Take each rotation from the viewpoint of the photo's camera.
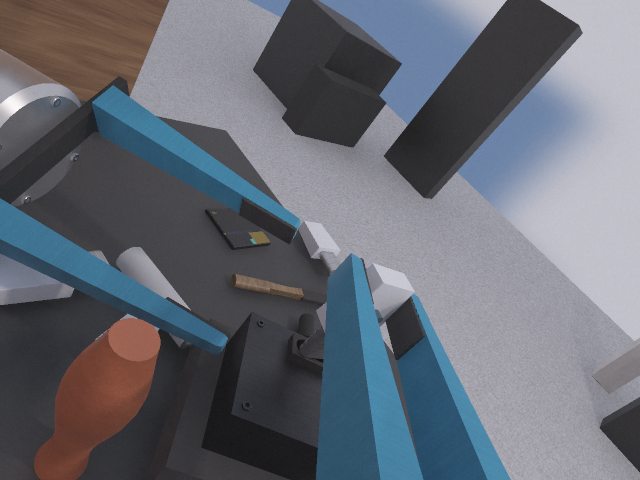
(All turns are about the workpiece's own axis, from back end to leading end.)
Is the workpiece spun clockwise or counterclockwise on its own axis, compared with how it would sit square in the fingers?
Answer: counterclockwise
